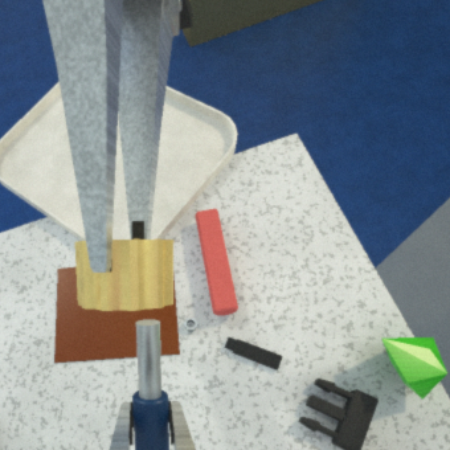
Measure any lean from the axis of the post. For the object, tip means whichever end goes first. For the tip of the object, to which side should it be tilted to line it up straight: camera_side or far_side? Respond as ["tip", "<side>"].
["tip", "far_side"]
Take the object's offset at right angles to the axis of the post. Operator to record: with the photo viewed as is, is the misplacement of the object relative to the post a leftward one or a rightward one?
Leftward
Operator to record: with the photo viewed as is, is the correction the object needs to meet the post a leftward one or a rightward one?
Rightward
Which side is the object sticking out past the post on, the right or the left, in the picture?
left
